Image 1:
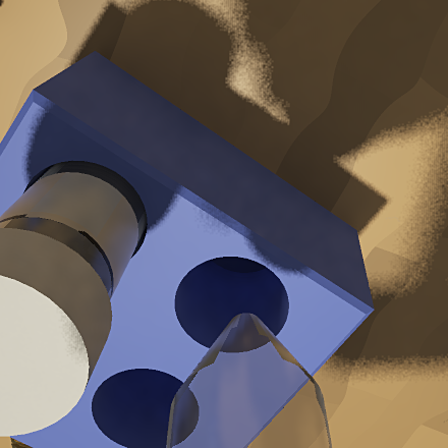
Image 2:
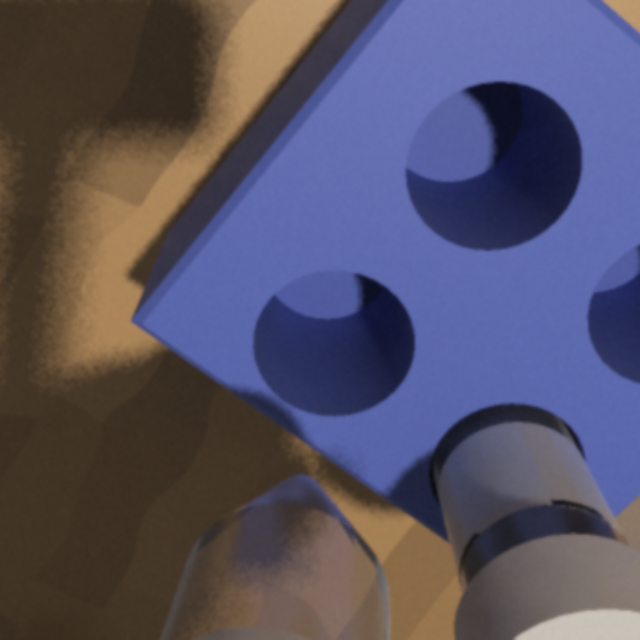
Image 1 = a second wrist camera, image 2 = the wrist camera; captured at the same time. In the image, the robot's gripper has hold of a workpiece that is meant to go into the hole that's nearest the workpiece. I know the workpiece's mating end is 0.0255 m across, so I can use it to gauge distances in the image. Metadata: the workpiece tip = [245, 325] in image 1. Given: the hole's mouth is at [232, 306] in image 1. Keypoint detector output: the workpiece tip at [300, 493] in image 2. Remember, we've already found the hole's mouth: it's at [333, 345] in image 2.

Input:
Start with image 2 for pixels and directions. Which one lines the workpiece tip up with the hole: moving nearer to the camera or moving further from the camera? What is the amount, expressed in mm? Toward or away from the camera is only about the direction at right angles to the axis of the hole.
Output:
11.4 mm nearer
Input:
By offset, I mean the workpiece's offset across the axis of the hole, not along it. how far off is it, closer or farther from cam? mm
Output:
farther, 11.4 mm
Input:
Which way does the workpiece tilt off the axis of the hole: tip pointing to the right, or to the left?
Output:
right
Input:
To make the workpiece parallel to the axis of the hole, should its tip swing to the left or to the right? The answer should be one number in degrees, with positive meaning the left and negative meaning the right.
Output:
5
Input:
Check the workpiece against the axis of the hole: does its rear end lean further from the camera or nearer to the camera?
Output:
nearer
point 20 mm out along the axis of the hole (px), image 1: [223, 358]
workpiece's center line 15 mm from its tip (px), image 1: [247, 380]
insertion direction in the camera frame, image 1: [-0.06, -0.40, 0.91]
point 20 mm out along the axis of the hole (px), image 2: [338, 407]
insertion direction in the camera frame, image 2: [0.03, -0.33, 0.94]
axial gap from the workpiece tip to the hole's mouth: 25.1 mm
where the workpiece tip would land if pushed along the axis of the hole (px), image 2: [300, 405]
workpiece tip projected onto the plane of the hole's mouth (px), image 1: [252, 263]
